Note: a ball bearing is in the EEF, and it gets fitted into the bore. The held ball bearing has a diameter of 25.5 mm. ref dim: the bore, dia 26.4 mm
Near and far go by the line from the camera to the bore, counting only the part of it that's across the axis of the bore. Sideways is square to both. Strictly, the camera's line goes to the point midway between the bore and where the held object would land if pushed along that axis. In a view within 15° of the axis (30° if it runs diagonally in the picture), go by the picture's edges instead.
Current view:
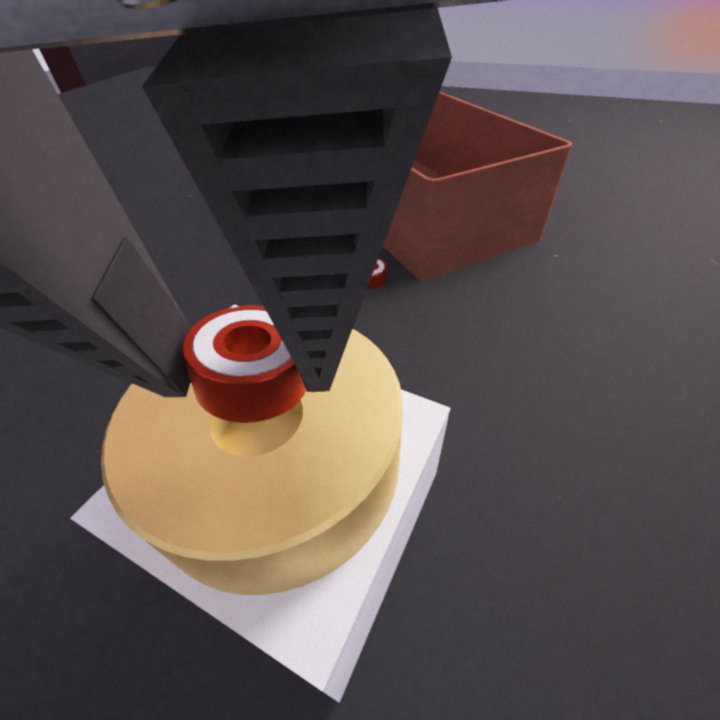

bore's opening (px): [257, 415]
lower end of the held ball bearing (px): [253, 379]
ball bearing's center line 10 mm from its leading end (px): [248, 345]
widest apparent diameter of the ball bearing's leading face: 116 px
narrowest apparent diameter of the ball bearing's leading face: 78 px
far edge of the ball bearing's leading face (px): [239, 345]
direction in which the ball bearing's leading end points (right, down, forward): [-0.10, 0.73, 0.67]
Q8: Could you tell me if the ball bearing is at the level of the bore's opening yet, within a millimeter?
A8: no
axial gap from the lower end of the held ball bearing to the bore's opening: 24 mm
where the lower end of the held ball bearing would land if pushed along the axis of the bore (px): [273, 436]
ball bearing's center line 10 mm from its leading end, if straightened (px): [242, 348]
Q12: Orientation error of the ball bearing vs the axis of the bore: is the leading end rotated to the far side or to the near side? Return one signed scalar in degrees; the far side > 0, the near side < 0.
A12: -1
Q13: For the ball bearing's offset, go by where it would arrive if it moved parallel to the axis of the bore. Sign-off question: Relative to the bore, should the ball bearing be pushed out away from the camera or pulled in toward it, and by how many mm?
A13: Out away from the camera, 9 mm
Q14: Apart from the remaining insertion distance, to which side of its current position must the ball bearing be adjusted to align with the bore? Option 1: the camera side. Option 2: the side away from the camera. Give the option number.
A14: 2
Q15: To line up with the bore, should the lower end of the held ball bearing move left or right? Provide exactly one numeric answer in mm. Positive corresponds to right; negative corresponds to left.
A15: -2
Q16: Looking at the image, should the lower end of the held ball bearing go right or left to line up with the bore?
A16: left
